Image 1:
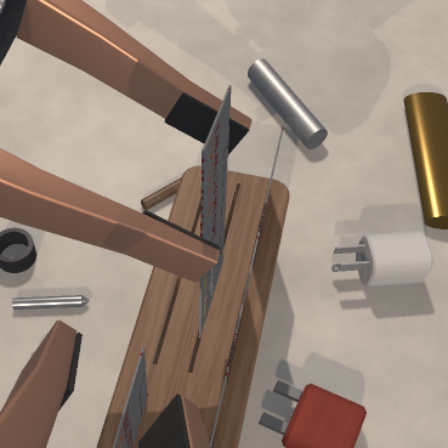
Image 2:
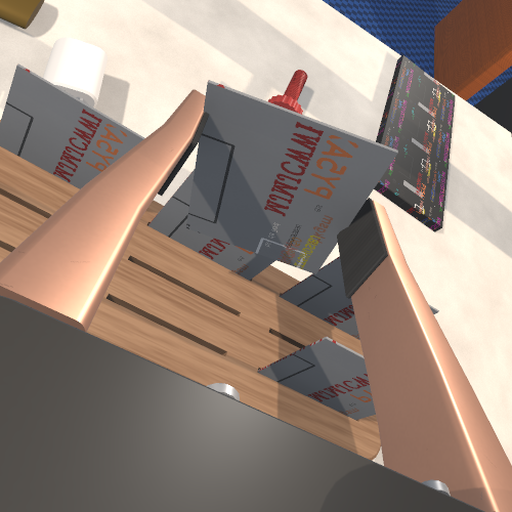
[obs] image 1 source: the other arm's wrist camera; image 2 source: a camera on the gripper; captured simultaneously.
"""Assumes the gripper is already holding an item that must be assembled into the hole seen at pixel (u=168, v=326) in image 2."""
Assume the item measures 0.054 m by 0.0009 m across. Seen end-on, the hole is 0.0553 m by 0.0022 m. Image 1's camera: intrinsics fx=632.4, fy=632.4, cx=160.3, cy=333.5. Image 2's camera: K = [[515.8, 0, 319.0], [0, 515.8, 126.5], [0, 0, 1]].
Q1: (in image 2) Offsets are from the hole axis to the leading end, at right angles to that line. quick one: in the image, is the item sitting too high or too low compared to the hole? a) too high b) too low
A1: a

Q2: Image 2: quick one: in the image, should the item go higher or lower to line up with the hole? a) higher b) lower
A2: b

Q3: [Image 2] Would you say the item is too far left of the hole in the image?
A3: No

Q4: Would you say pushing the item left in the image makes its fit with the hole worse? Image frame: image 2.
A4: No

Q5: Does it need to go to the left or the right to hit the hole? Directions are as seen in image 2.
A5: left

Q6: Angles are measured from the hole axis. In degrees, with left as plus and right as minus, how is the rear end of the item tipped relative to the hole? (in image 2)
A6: +18.4°
